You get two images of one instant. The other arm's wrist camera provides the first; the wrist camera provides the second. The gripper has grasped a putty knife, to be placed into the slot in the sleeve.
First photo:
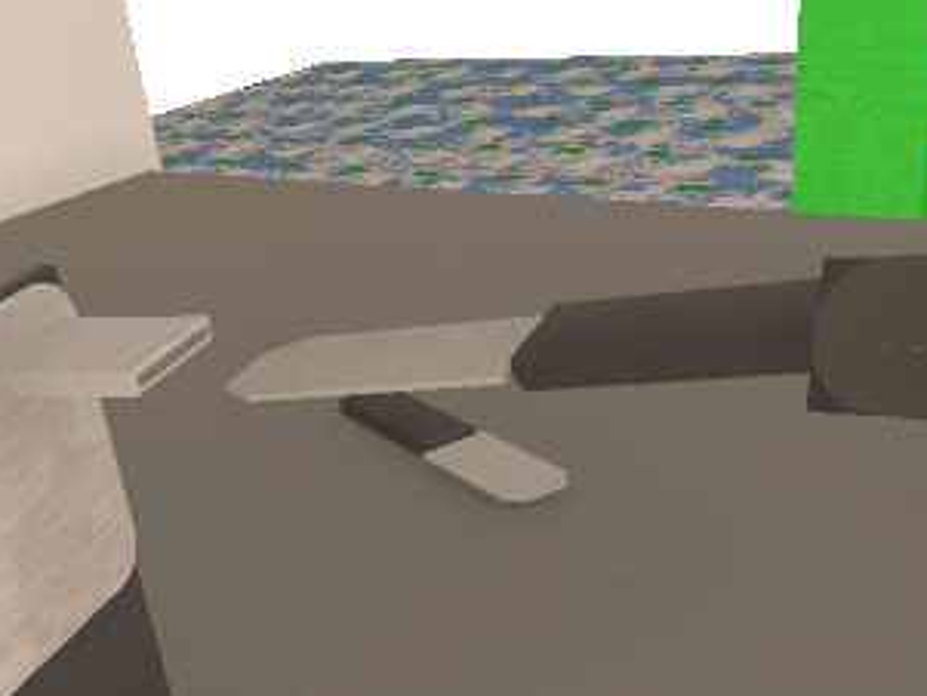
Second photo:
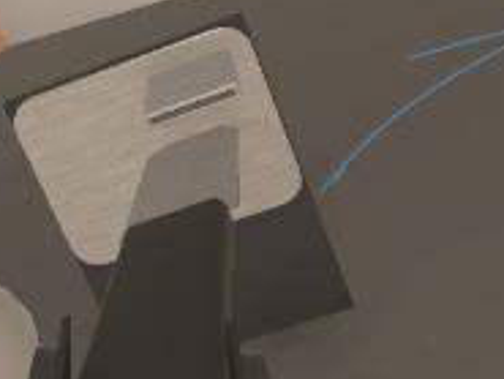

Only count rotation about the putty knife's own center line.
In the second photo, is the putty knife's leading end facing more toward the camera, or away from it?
away
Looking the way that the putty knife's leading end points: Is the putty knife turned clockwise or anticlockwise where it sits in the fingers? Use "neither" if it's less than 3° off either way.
anticlockwise
